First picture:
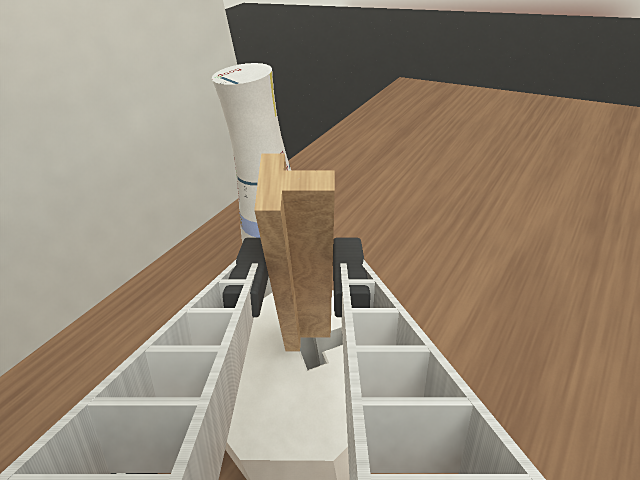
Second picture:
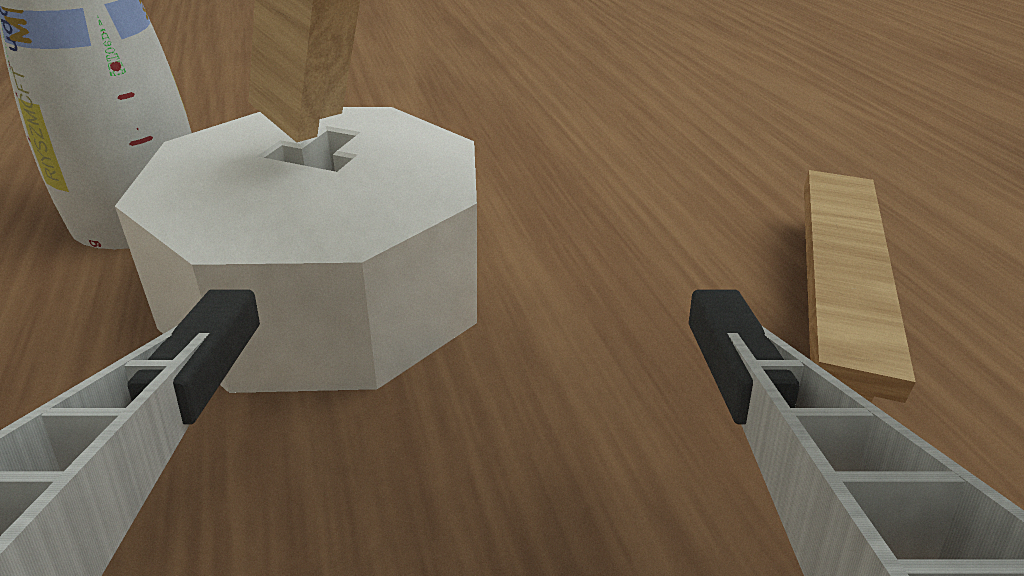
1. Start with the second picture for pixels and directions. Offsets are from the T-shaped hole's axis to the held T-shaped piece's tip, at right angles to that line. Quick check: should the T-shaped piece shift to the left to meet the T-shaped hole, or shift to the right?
It should shift to the right.
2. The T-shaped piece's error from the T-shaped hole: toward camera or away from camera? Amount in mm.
Toward camera, 5 mm.
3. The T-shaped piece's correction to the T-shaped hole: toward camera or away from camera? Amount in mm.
Away from camera, 5 mm.
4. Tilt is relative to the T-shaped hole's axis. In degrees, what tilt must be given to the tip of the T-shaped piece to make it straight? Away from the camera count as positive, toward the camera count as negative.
-9.7°
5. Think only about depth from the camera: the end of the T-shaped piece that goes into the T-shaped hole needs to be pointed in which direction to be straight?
Toward the camera
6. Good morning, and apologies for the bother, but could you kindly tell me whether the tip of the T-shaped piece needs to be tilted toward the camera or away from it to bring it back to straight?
Toward
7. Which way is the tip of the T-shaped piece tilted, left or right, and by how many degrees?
Left, 13.2 degrees
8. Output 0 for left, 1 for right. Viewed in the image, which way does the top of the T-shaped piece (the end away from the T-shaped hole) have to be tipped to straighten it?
0
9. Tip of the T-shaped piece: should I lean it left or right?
Right.
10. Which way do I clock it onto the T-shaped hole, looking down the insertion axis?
Counterclockwise
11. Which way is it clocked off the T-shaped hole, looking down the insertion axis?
Clockwise
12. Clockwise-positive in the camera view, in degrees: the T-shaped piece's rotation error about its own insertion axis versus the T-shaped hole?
20.5°
